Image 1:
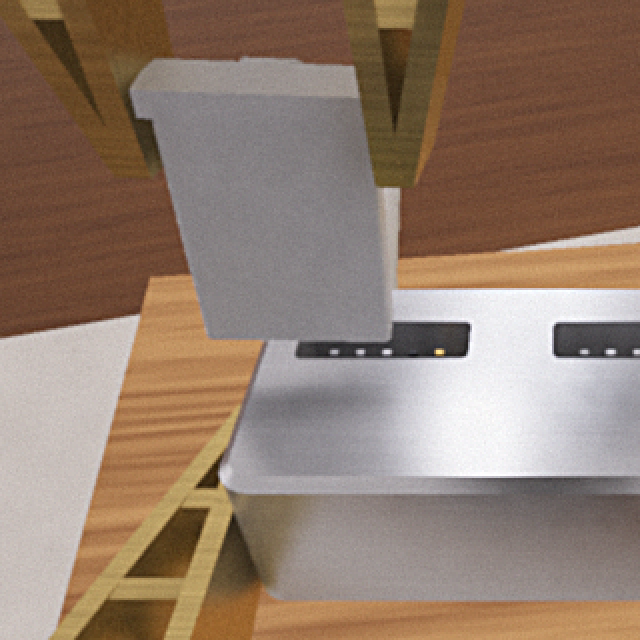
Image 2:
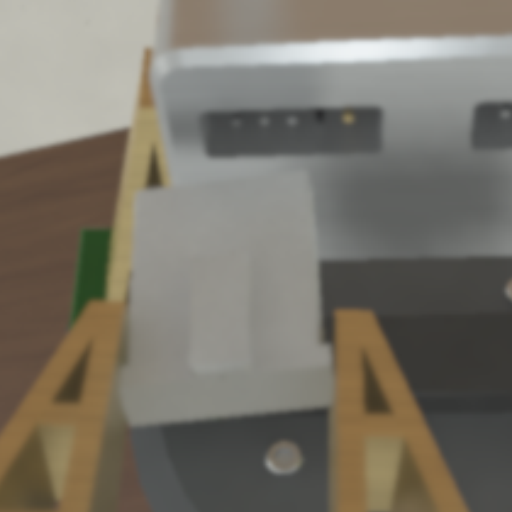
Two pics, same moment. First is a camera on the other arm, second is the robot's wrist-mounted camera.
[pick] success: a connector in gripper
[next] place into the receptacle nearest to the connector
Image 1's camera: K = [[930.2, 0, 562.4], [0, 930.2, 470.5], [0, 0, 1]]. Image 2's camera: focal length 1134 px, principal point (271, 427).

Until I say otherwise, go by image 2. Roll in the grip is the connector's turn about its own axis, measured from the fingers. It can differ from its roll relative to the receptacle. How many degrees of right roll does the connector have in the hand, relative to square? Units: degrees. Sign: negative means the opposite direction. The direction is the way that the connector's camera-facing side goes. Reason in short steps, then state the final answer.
Across its leading end, its midline runs from (140, 208) to (310, 188)
Square in the fingers, that would run from (138, 199) to (311, 197)
So it's rolled about 8° left
So: -8
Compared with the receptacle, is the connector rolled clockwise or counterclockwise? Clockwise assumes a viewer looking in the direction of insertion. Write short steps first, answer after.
Across its leading end, its midline runs from (140, 208) to (310, 188)
Matched to the receptacle, that would run from (139, 204) to (311, 191)
So it's rolled about 4° counterclockwise
So: Counterclockwise
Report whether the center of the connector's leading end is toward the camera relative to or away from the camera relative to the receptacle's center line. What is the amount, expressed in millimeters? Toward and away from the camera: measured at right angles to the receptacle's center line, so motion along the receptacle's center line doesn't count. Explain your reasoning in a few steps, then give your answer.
Image 2: leading end at (225, 198), receptacle at (291, 132)
Image 1: leading end at (303, 325), receptacle at (384, 339)
Let g be the gap along the axis, d the offset away from image 2's camera, and s the offset to the right in image 2
s ≈ -5.7 mm
In image 2 it looks 5.8 mm out along the axis: 0.7 g + 0.72 d + 0.03 s = 5.8
In image 1 it looks 2.2 mm out along the axis: 0.79 g - 0.58 d - 0.21 s = 2.2
Solving: g = 4.3 mm, d = 4.1 mm
So: Away, 4.1 mm
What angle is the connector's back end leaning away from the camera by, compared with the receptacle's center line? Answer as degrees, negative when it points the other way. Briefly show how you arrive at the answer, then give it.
If it were straight, the connector would be seen about 47° from end-on
It's seen about 45° from end-on
Its back end leans 47 - 45 = 2° toward the camera, so its leading end points away from the camera
So: -2
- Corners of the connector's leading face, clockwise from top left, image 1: (218, 307), (394, 310), (390, 344), (206, 342)
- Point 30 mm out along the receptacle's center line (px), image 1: (325, 5)
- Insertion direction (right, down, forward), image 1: [0.00, 0.68, 0.73]
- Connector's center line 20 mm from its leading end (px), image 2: (227, 378)
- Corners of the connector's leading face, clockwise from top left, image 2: (133, 188), (308, 167), (313, 207), (146, 227)
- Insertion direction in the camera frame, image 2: [0.03, -0.85, 0.52]
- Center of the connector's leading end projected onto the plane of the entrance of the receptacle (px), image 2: (227, 163)
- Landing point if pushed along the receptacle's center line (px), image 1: (312, 363)
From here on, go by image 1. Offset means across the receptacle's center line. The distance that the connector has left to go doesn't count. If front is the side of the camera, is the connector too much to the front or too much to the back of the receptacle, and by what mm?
Too much to the front, 1.6 mm.
